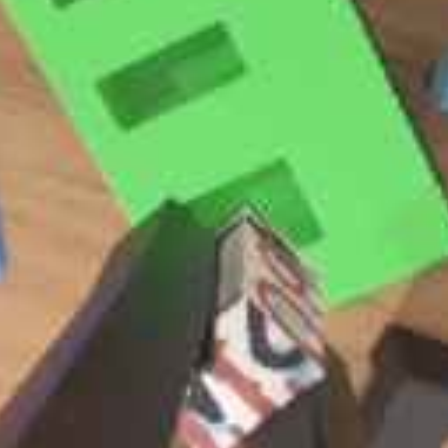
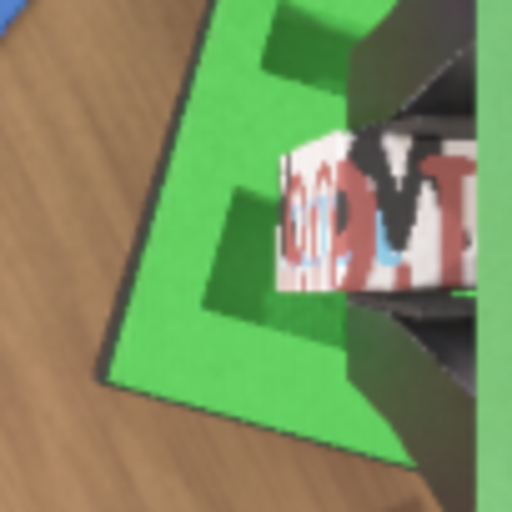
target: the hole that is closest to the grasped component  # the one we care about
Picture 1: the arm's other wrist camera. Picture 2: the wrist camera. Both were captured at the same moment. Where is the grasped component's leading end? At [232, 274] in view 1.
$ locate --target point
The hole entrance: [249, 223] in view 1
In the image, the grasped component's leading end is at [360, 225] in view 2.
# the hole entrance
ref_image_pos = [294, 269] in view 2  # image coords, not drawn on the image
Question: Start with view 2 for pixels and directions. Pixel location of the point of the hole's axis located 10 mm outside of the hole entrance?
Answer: [310, 267]
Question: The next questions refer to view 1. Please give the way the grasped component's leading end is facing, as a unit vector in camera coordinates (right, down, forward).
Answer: [0.02, -0.35, 0.94]
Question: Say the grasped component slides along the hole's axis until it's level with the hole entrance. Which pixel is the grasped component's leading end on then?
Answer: [238, 200]
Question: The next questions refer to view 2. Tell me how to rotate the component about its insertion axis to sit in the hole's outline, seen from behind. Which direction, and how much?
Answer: Clockwise, 16 degrees
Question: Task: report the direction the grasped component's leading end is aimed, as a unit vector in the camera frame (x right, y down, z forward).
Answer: [-0.18, 0.07, 0.98]
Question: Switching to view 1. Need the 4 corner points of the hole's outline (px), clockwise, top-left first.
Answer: [171, 207], [283, 156], [326, 238], [216, 287]
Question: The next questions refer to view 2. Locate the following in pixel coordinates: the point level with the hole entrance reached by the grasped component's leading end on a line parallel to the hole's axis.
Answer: [305, 236]
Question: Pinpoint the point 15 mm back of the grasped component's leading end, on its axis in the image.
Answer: [395, 219]
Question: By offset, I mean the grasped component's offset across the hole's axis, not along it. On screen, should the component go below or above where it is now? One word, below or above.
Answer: below
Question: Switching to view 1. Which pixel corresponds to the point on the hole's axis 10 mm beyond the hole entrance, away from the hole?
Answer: [248, 246]
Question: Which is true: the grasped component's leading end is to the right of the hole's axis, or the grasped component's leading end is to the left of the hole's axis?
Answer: Left
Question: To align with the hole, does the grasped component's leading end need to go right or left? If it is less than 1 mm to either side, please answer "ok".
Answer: Right
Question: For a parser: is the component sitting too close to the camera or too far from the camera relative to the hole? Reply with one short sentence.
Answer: It is too close to the camera.
